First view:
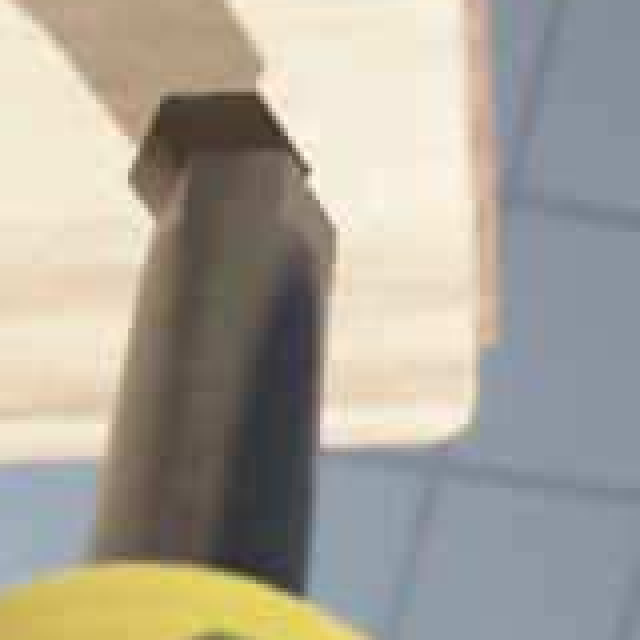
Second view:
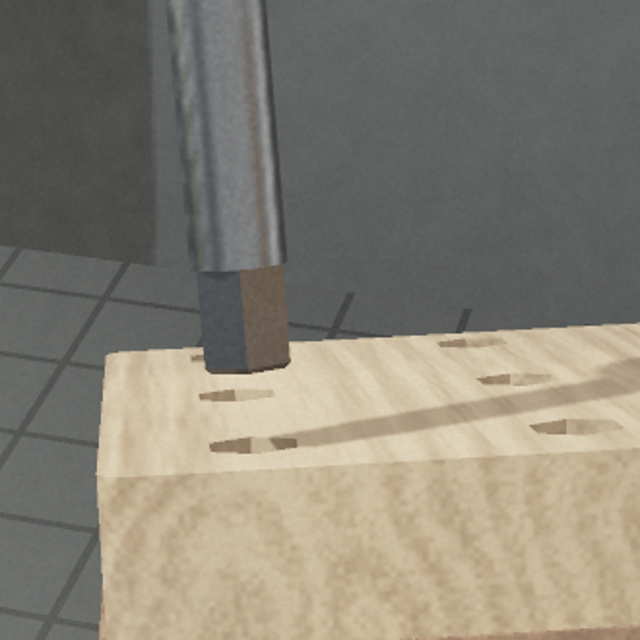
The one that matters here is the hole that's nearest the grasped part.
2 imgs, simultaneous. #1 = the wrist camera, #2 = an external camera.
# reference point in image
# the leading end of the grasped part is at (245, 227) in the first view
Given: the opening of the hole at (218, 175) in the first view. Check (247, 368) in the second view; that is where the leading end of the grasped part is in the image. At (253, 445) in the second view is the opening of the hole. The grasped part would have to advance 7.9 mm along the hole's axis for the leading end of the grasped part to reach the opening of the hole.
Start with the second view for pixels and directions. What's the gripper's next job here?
Tilt the grasped part's back end 2 degrees right, pivoting on its tip. Twist it 2 degrees counterclockwise, as seen from its back end. Move the grasped part 1.9 mm away from the camera. Then push it straight in.
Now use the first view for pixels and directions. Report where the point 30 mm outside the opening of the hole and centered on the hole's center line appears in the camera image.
(173, 380)
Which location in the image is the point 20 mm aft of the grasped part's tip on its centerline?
(223, 382)
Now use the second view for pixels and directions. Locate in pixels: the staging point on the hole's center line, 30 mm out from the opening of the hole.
(238, 136)
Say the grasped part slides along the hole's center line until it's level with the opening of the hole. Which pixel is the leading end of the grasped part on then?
(251, 448)
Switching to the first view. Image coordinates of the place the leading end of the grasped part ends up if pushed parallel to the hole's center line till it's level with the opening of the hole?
(254, 178)
